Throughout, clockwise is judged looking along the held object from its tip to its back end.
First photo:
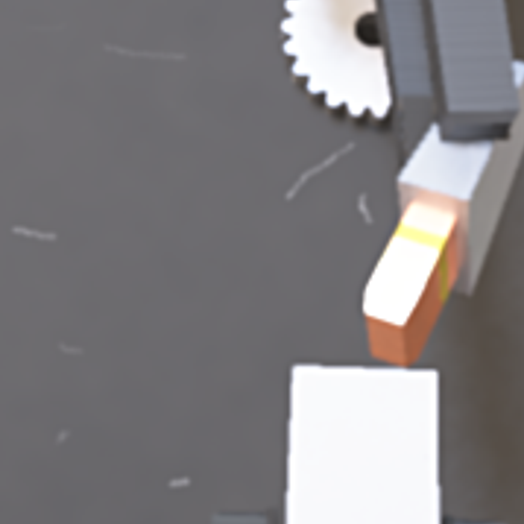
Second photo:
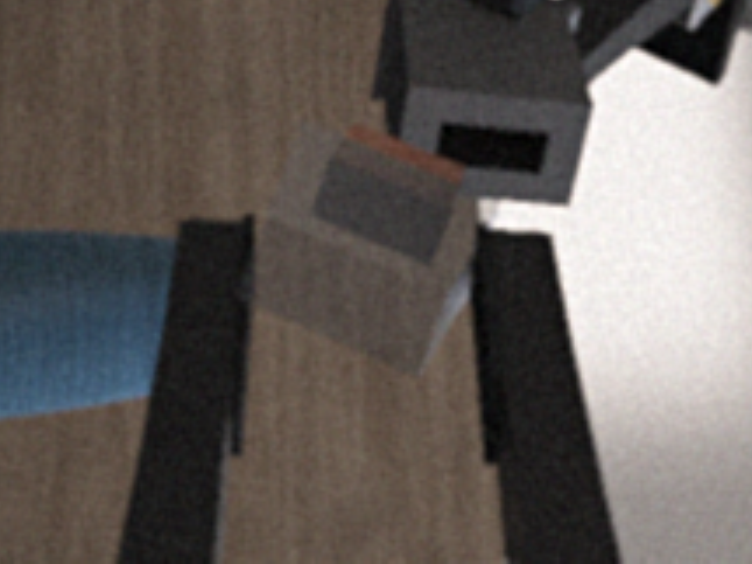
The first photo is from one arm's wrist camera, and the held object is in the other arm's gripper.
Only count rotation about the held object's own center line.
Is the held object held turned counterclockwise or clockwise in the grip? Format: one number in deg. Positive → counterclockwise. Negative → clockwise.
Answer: 18

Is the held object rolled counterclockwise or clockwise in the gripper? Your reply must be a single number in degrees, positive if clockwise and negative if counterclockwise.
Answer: -18

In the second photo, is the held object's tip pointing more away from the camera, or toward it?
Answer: away
